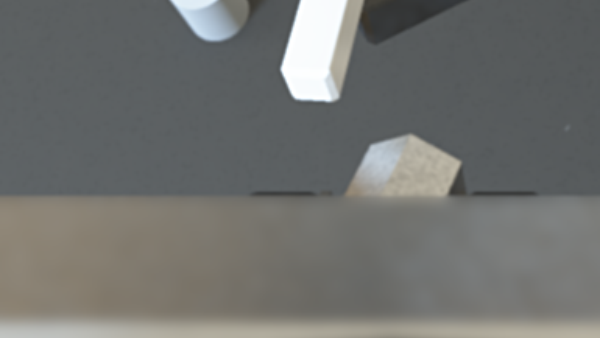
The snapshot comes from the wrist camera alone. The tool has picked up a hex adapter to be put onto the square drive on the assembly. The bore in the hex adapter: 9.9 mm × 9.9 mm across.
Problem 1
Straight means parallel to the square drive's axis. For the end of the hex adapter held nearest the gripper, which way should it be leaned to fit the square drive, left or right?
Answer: right
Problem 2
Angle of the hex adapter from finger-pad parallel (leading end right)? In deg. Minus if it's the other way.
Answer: 22
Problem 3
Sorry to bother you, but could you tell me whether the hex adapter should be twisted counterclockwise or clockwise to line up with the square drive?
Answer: Clockwise
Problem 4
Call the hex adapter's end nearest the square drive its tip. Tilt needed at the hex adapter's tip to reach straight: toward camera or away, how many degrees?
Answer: Toward, 6°
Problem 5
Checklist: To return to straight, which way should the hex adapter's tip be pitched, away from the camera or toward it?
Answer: The tip should be pitched 6° toward the camera.
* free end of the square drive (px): [309, 88]
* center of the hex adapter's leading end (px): [420, 170]
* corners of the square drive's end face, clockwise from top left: [284, 75], [324, 77], [333, 101], [295, 99]
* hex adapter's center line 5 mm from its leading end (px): [410, 190]
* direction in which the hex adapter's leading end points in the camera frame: [0.38, -0.76, 0.52]
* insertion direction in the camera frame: [0.19, -0.88, 0.44]
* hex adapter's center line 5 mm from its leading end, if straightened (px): [415, 194]
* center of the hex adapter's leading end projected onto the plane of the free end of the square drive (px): [431, 111]
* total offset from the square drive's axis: 24 mm
